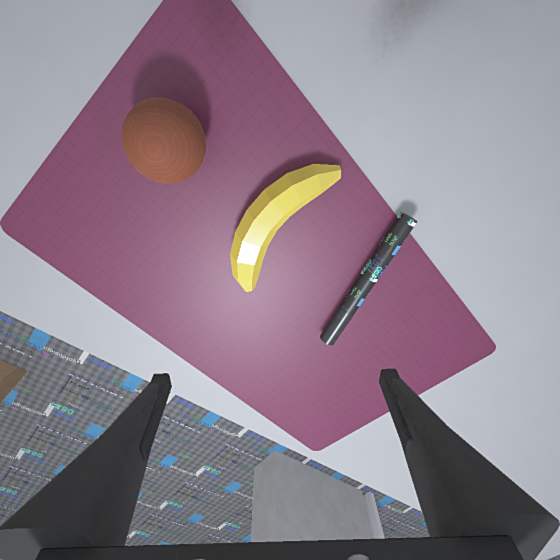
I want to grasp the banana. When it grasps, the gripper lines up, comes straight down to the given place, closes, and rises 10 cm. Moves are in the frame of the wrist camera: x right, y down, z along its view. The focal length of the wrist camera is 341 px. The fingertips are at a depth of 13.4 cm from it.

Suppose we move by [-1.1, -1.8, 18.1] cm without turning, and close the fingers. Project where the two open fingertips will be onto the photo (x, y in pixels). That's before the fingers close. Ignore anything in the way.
[222, 303] and [311, 301]

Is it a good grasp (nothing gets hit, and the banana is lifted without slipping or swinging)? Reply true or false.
false
